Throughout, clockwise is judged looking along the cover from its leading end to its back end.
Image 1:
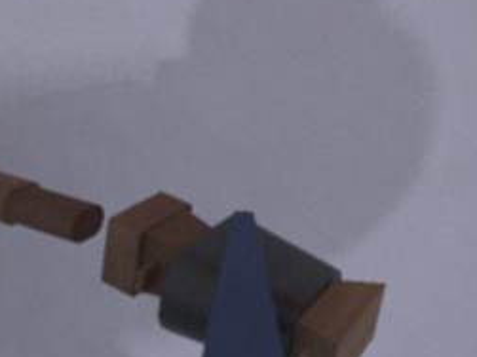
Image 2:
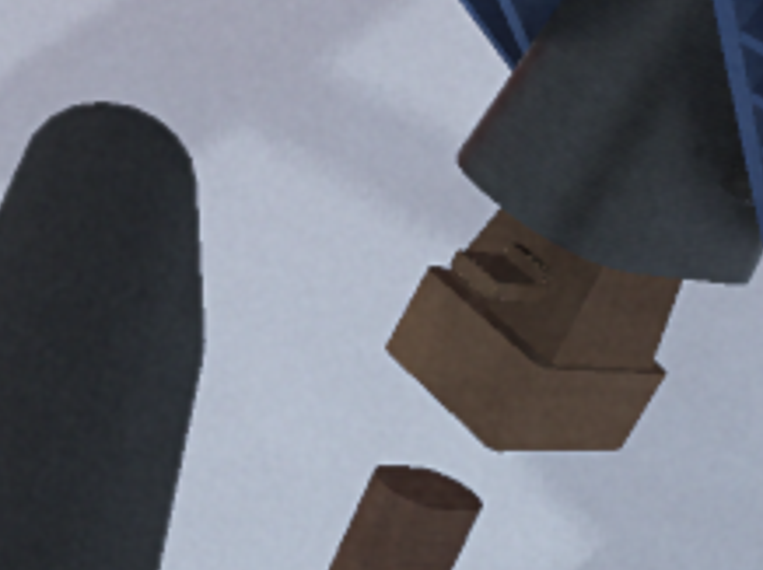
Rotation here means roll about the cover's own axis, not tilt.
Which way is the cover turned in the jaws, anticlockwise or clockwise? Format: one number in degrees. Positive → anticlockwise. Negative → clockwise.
14.6

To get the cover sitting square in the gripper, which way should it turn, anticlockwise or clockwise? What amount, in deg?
14.6 deg clockwise
